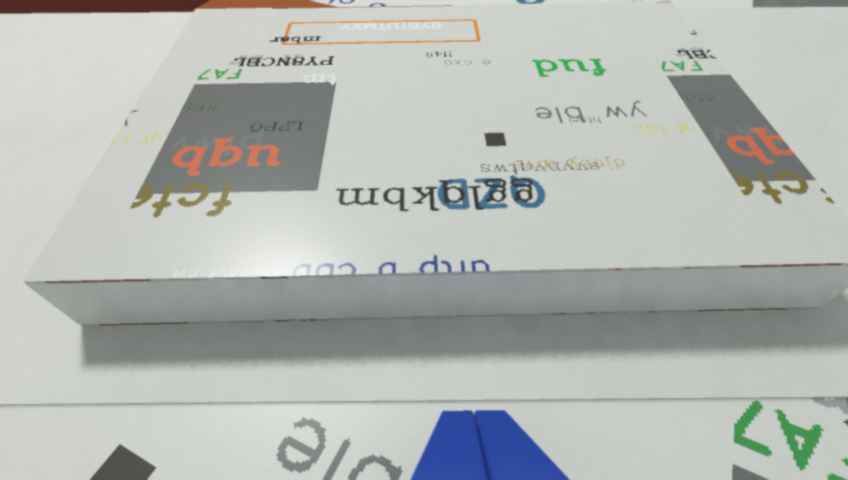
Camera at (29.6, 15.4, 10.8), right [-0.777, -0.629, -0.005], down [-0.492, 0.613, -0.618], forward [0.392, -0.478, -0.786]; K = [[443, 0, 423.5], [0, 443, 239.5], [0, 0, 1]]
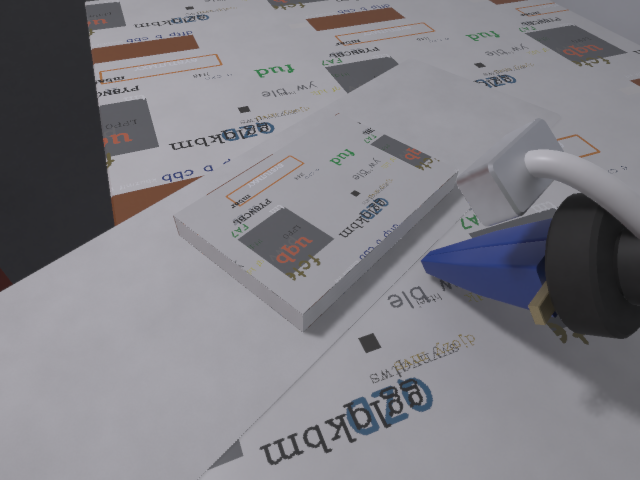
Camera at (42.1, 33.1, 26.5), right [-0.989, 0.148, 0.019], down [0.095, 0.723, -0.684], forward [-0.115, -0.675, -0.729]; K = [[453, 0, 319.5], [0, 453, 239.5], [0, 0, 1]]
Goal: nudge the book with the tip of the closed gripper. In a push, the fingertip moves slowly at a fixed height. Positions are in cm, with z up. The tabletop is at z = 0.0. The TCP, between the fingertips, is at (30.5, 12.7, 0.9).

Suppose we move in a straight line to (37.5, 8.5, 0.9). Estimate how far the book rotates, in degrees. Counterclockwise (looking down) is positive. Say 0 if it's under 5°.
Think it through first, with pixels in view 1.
The push goes from (472, 429) to (369, 176).
In view 1, it goes mostly up.
The center of mass is at (441, 127).
The push's line passes left of the center of mass.
Pushing up, left of the center of mass, turns it clockwise.
Answer: -15
